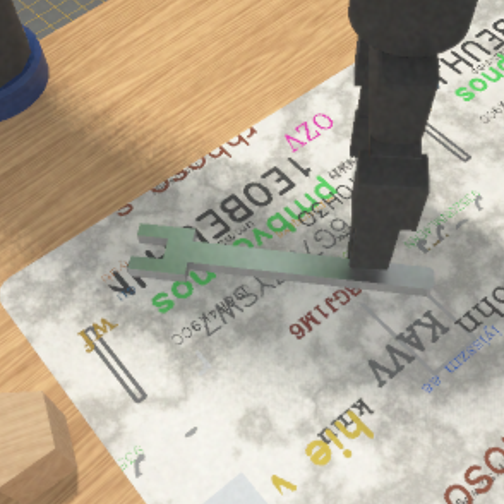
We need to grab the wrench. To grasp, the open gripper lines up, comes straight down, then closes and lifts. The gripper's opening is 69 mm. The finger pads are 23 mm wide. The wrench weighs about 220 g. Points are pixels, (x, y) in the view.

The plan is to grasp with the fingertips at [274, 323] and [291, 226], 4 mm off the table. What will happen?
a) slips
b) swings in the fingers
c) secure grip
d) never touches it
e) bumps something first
c
